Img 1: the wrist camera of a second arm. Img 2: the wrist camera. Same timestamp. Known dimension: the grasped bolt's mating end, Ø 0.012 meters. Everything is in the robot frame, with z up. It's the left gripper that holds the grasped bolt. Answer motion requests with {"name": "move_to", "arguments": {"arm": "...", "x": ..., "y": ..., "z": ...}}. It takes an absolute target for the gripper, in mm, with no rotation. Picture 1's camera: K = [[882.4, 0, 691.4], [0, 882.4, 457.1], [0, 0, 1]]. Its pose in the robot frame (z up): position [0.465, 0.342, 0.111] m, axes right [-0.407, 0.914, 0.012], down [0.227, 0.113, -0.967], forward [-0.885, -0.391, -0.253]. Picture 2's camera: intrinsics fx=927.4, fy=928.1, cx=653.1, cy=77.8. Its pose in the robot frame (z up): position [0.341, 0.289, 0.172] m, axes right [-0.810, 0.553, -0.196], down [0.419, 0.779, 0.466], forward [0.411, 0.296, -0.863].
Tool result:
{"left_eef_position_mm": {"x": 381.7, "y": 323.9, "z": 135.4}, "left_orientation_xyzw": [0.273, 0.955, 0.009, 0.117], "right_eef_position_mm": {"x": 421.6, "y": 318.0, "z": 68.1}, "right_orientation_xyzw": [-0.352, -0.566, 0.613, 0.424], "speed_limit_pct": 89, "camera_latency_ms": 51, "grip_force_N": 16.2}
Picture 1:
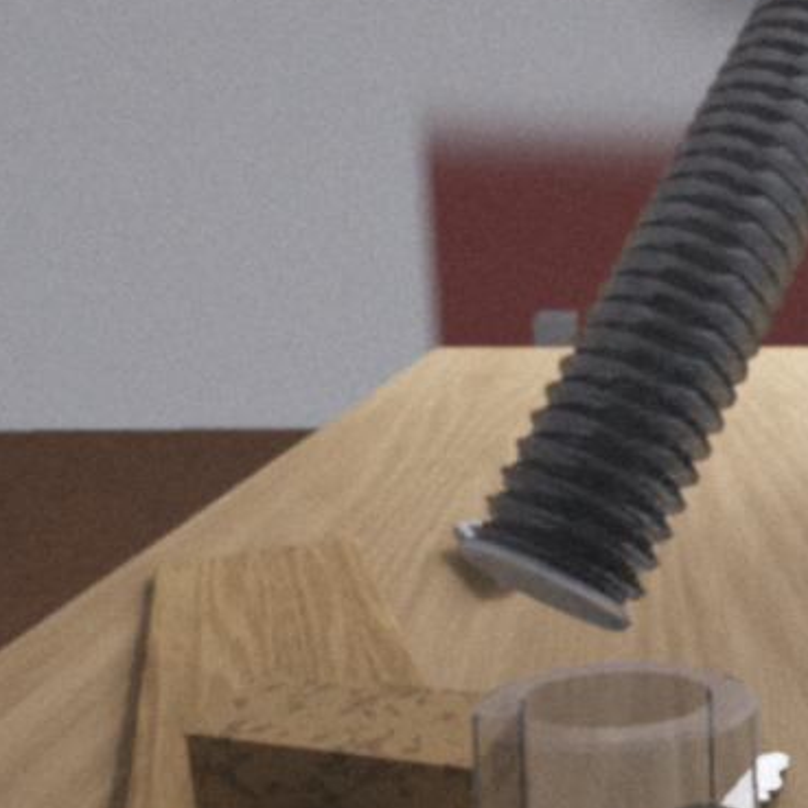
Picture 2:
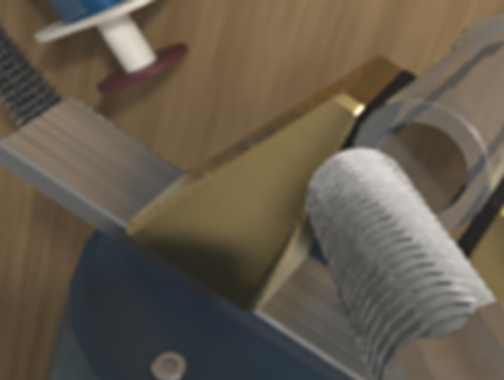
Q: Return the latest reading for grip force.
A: 16.2 N

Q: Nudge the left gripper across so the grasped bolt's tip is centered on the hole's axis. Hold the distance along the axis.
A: {"name": "move_to", "arguments": {"arm": "left", "x": 377.2, "y": 326.4, "z": 134.8}}

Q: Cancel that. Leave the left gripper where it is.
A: {"name": "move_to", "arguments": {"arm": "left", "x": 381.7, "y": 323.9, "z": 135.4}}
